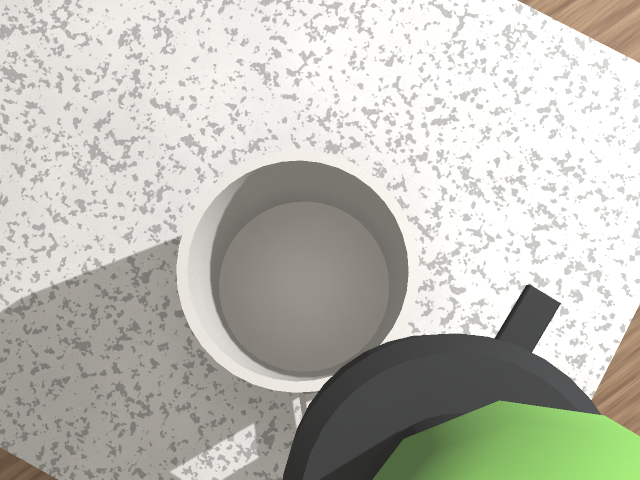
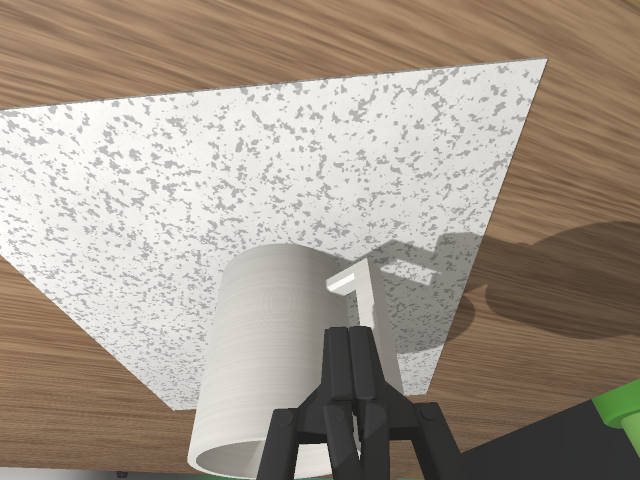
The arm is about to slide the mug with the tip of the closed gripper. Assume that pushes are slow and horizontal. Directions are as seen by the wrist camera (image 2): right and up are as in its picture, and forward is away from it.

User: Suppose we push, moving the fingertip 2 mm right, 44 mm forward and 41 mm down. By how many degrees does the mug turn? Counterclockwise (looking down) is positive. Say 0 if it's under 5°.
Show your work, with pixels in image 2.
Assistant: The push goes from [347, 337] to [345, 396].
In image 2, it goes mostly down.
The center of mass is at [289, 343]. Projected to the push's height, it's at [288, 399].
The push's line passes right of the center of mass.
Pushing down, right of the center of mass, turns it clockwise.
Answer: -27
